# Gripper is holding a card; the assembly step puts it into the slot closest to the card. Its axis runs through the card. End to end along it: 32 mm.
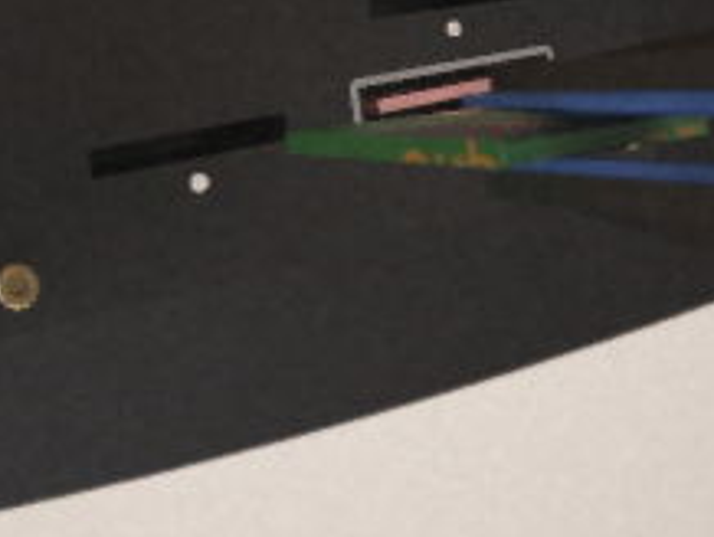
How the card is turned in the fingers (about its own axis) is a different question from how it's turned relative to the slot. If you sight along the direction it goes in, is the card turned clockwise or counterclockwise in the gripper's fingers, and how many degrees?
Counterclockwise, 9 degrees
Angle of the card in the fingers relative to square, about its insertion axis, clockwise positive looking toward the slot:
-9°
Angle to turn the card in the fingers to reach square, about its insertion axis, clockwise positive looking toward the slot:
+9°
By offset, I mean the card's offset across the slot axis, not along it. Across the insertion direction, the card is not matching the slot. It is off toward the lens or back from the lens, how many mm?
Back from the lens, 12.5 mm.
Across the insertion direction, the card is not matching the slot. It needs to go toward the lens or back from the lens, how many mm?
Toward the lens, 12.5 mm.
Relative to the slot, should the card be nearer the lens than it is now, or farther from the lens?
Nearer
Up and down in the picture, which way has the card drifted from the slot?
Up
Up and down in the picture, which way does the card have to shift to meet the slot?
Down
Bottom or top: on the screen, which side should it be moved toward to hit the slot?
bottom
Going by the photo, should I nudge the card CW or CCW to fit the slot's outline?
Nudge it 4° CCW.
